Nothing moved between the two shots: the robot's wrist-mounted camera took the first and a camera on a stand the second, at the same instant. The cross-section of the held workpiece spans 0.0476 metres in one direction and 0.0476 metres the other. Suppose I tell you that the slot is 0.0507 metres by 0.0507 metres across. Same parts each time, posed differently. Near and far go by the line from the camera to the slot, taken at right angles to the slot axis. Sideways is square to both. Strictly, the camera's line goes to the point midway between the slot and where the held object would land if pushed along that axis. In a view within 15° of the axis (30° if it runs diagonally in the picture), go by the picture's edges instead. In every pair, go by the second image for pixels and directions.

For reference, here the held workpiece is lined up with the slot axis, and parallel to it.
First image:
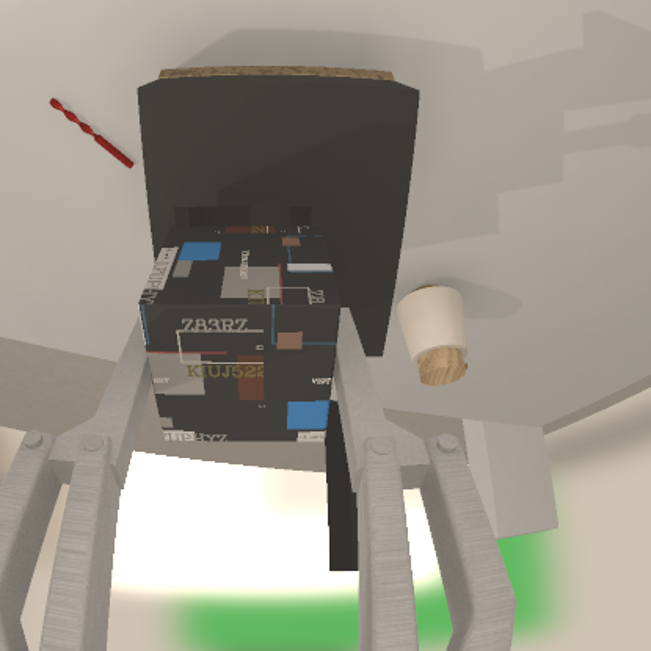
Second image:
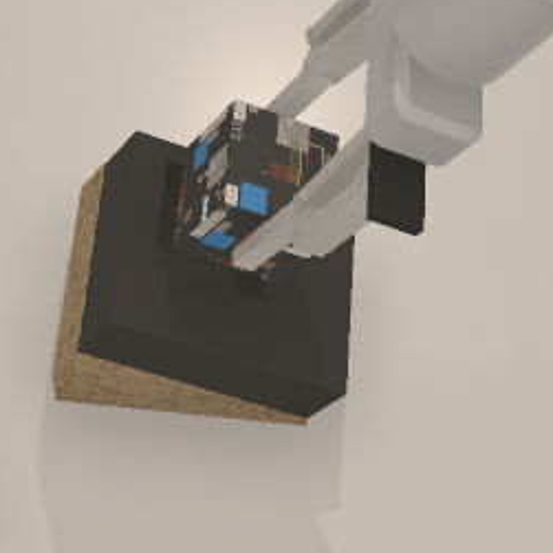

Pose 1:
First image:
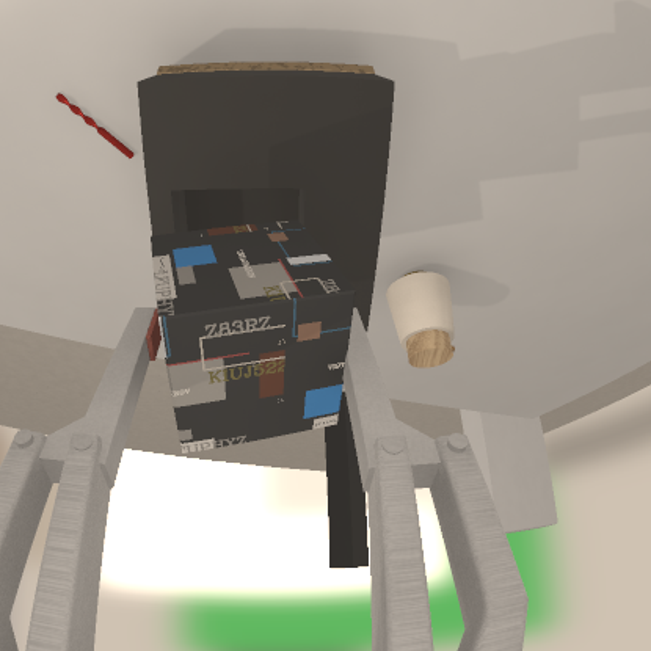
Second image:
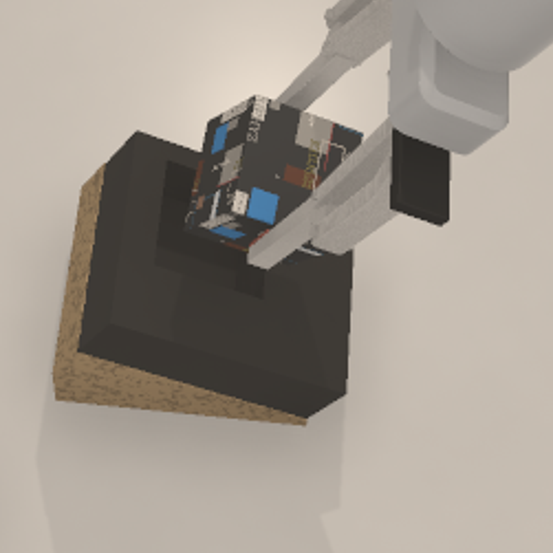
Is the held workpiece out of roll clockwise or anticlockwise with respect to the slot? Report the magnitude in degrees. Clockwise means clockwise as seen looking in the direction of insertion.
0.2° clockwise
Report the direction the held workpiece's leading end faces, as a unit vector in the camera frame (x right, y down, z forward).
[-0.39, 0.23, 0.89]
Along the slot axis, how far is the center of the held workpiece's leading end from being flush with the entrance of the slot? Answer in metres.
0.0311 m

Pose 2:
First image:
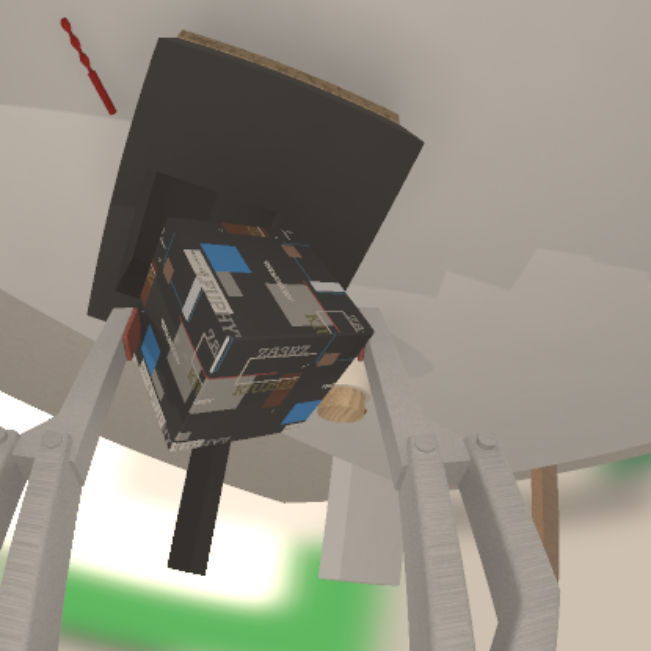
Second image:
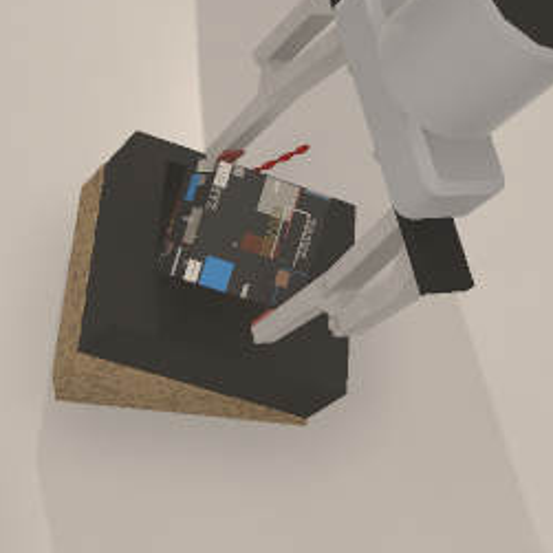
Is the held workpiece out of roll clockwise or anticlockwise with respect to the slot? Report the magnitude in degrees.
1.4° clockwise
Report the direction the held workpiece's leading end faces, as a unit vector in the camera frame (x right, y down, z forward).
[-0.24, 0.02, 0.97]
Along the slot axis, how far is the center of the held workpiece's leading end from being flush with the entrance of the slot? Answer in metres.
0.0133 m

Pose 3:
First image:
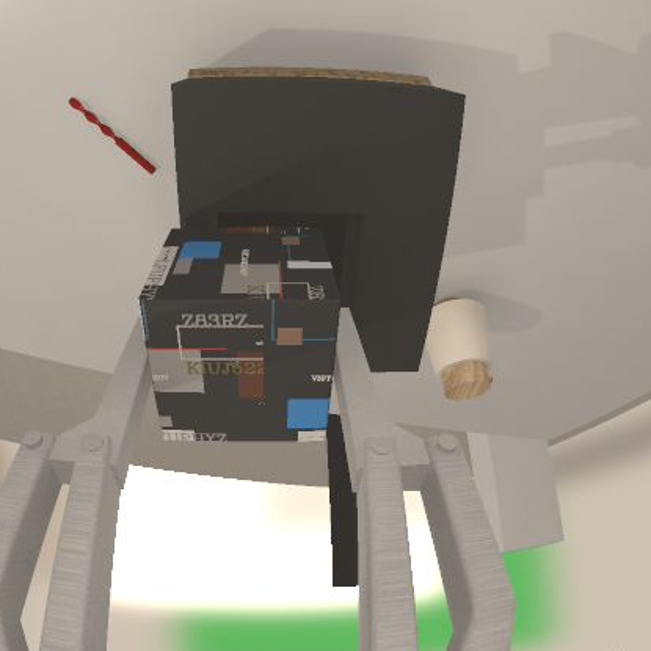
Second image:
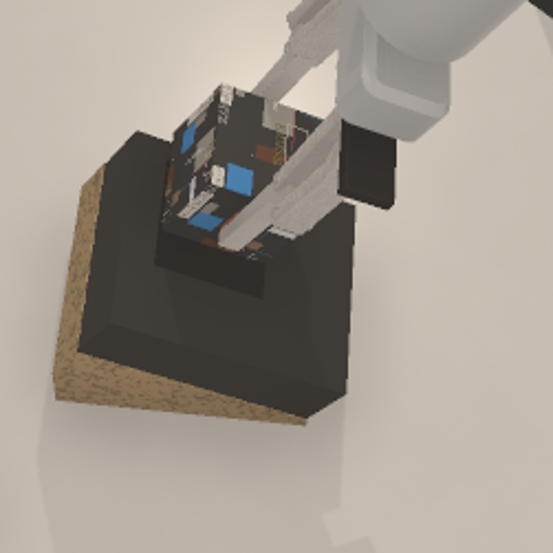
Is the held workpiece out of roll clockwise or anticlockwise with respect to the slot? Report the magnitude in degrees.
0.0°
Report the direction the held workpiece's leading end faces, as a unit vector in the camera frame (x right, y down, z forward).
[-0.43, 0.45, 0.78]
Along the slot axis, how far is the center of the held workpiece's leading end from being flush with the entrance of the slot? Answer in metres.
0.0037 m
